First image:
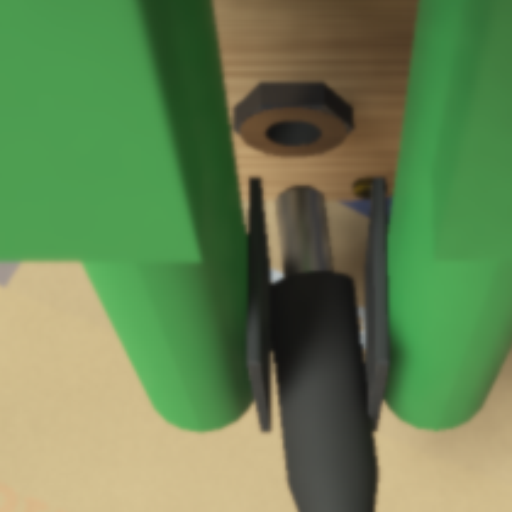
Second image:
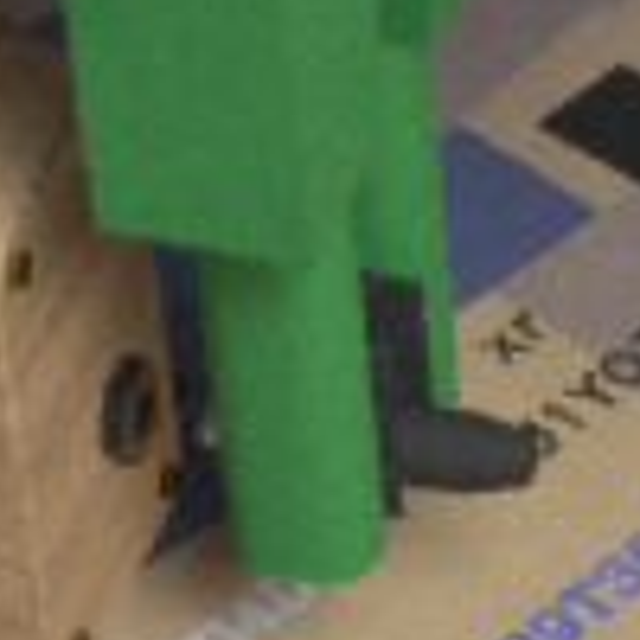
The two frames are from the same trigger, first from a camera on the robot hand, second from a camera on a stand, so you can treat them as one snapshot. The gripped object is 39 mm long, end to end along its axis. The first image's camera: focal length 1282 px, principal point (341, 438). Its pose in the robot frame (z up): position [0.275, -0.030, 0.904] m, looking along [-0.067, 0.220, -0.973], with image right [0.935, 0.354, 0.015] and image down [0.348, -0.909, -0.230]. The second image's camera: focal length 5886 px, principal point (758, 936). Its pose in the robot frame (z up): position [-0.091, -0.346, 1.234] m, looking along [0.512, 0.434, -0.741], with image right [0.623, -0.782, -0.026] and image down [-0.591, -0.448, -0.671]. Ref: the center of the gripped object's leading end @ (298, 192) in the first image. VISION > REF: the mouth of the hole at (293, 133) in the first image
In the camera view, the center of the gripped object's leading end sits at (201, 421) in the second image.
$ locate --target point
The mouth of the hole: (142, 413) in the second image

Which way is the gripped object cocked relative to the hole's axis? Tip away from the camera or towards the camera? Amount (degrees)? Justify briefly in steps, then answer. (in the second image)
If it were straight, the gripped object would be seen about 71° from end-on
It's seen about 76° from end-on
Its rear end leans 76 - 71 = 5° away from the camera, so its tip points towards the camera
Answer: 5° towards
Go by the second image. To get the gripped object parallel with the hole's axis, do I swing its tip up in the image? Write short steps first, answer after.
Tip at (201, 421)
30 mm back along its center line: (455, 451)
If it were straight, that would be at (447, 470)
The difference has a component of 20.2 px up in the image
At about 8.79 px/mm, that's 20.2 / 8.79 = 2.3 mm
Its rear end leans asin(2.3 / 30) = 4° that way, so its tip points down in the image
Answer: Yes
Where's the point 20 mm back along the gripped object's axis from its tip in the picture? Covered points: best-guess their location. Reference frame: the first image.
(320, 367)
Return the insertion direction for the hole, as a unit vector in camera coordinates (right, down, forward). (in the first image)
[-0.01, -0.97, 0.23]
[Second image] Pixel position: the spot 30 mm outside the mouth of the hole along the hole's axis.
(387, 461)
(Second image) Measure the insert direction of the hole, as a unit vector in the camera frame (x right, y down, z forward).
[-0.95, -0.20, 0.22]
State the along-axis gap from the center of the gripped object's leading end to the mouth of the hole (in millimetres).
7.0
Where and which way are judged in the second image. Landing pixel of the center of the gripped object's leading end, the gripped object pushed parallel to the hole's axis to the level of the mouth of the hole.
(144, 410)
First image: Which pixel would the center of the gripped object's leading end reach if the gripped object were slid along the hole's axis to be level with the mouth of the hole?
(298, 133)
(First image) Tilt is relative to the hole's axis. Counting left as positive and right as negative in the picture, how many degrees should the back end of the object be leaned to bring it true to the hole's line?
6°
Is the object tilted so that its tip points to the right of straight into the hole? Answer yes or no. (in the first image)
no
